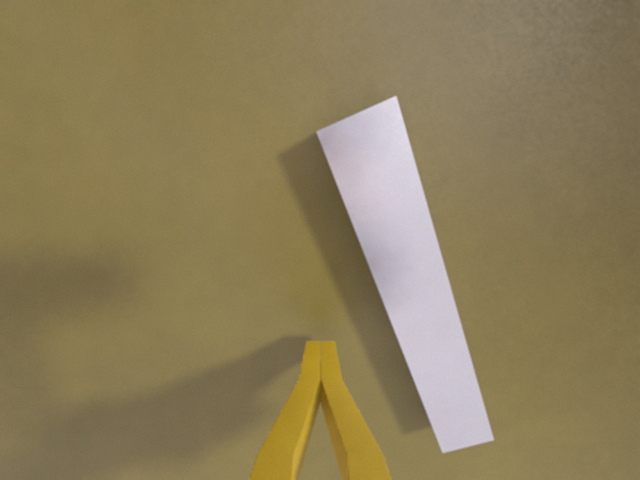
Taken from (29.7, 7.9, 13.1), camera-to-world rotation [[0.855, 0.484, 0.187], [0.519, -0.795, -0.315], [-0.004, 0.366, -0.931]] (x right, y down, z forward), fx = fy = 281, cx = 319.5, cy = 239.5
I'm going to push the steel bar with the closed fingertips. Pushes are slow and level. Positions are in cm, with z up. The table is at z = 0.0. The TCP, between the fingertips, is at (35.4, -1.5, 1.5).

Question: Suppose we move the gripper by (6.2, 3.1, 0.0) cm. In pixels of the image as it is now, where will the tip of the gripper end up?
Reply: (449, 360)

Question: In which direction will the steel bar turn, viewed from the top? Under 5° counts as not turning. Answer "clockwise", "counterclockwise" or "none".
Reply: counterclockwise

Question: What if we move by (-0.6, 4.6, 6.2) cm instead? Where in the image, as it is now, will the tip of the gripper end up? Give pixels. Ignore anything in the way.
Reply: (390, 397)

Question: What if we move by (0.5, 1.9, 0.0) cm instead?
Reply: (347, 331)

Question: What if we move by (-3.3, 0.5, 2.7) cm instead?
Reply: (259, 359)

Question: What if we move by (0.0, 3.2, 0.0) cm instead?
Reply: (354, 309)
